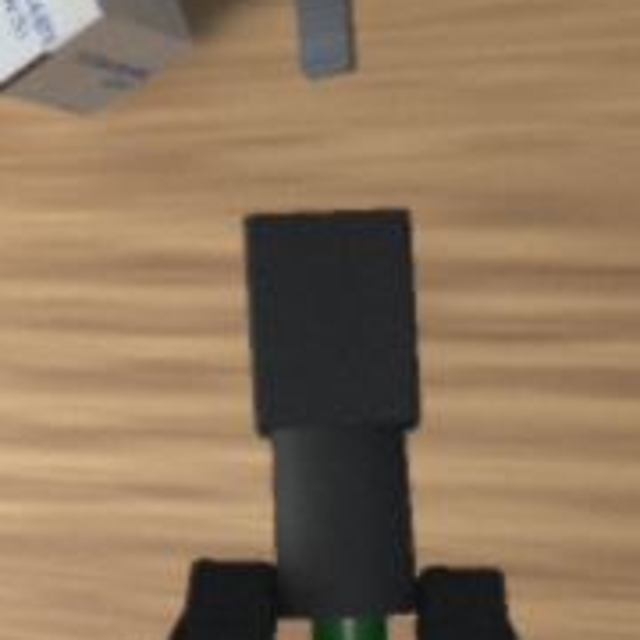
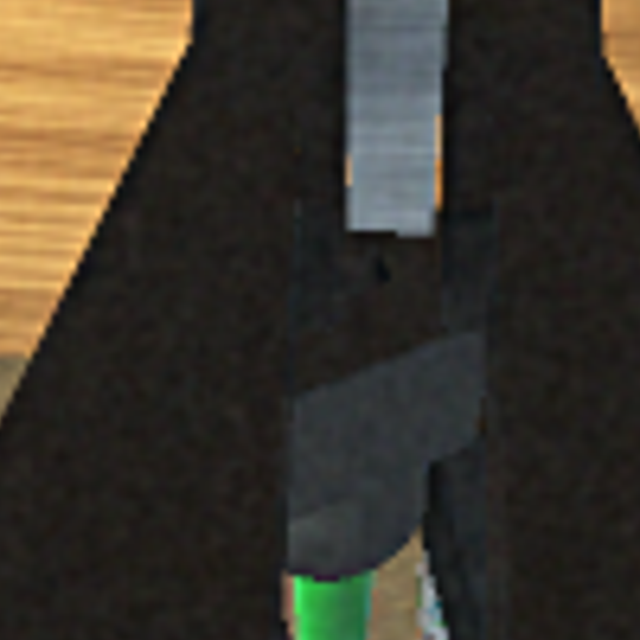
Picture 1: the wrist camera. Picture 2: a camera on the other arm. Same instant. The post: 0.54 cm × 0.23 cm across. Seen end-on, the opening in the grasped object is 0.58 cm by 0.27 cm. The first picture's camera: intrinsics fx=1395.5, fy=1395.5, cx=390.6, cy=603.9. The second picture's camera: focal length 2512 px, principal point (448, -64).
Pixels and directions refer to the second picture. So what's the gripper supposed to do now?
Turn the grasped object 26 degrees counterclockwise, as seen from its back end. Shift the grasped object 2.8 mm right and 2.9 mm towards the camera. Then push it straight on.

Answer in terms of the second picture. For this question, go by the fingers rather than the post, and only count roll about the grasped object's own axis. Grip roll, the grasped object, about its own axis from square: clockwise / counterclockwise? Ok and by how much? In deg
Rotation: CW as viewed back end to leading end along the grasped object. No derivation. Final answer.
0 degrees

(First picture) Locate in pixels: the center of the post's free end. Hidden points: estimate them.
(329, 75)

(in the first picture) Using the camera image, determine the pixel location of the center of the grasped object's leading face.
(326, 226)

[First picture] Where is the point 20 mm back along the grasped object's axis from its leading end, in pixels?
(337, 418)

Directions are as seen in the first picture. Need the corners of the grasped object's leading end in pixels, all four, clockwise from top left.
(241, 214), (411, 206), (404, 238), (249, 245)

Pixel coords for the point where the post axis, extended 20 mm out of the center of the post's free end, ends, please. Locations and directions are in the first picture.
(342, 273)

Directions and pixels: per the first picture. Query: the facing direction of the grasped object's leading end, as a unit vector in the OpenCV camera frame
[-0.05, -1.00, -0.03]

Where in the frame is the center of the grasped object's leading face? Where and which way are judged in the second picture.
(346, 279)

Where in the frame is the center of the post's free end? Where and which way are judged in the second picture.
(389, 219)

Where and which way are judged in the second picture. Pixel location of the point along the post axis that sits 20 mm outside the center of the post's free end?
(384, 354)

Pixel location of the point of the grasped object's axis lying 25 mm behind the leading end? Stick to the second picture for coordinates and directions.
(340, 427)

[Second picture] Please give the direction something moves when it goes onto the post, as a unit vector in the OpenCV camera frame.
[0.04, -0.57, -0.82]

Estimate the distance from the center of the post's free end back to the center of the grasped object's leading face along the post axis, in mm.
14.2

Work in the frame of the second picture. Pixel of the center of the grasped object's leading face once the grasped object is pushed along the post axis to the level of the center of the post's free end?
(347, 178)

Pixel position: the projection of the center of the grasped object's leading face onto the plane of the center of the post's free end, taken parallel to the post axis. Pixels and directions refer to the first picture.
(317, 89)
